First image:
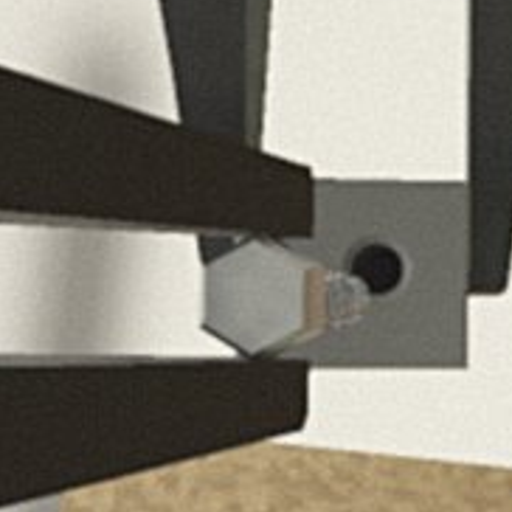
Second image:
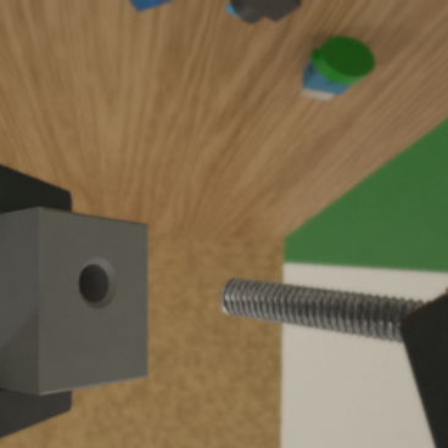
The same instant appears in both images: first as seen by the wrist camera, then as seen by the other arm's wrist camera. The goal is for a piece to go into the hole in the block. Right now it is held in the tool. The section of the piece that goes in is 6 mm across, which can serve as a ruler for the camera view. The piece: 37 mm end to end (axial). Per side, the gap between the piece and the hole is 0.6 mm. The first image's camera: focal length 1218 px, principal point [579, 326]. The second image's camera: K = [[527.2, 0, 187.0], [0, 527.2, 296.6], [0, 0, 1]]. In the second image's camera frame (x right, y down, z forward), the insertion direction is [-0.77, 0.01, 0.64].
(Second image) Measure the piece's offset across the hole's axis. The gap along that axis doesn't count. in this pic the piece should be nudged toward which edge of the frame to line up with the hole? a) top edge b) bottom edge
a
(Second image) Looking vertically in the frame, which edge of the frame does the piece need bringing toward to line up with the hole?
The top edge
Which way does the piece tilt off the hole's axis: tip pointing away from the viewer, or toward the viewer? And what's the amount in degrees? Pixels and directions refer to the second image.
0°
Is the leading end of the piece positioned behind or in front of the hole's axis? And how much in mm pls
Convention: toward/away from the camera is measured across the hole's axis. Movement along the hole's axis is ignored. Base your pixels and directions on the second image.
behind, 4.1 mm
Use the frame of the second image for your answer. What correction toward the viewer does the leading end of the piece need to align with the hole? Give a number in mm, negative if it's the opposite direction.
4.1
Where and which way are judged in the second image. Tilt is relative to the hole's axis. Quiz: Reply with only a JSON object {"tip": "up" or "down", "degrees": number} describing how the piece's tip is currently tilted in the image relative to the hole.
{"tip": "up", "degrees": 7}
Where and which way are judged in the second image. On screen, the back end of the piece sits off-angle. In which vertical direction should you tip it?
Up
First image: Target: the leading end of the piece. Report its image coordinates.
[343, 299]
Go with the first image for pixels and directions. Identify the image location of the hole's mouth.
[377, 269]
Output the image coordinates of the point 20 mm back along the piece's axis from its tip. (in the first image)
[302, 298]
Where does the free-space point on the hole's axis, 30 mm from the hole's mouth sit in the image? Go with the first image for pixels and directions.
[364, 261]
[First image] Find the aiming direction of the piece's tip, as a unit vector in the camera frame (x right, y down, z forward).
[0.01, -0.02, 1.00]
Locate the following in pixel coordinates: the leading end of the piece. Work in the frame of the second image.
[230, 295]
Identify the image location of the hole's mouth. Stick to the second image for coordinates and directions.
[98, 283]
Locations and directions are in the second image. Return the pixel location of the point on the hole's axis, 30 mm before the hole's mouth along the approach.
[234, 278]
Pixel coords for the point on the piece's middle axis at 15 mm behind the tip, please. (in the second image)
[319, 308]
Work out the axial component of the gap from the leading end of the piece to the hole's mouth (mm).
26.4 mm
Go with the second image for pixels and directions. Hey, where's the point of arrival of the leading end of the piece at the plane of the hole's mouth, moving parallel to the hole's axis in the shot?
[115, 296]
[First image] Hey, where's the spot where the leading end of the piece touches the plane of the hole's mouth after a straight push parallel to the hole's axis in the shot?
[358, 299]
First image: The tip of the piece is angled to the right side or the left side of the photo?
It is angled to the right side.
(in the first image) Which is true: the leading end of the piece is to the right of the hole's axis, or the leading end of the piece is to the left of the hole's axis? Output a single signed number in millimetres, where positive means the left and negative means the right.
2.5
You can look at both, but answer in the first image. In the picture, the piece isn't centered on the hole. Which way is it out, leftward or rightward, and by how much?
Leftward, 2.5 mm
